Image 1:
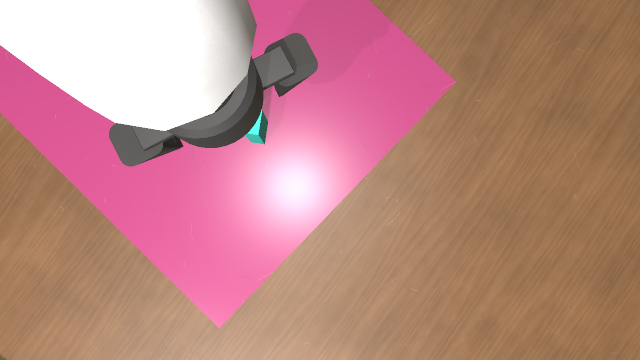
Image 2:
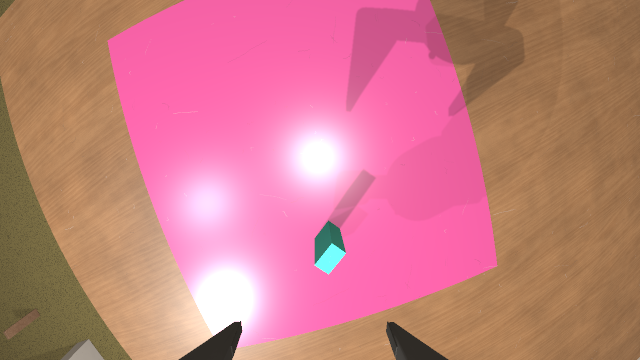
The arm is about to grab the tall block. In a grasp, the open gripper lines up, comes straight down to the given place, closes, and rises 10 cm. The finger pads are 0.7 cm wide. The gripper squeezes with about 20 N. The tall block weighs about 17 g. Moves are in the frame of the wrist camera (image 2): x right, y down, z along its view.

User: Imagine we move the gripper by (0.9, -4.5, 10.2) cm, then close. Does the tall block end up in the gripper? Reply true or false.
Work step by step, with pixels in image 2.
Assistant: Open fingertips: (280, 219) and (374, 219)
Their height above the table: 3.7 cm
Way in: clear.
Between the pads: nothing. They close 0.7 cm to the side of it.
Answer: false
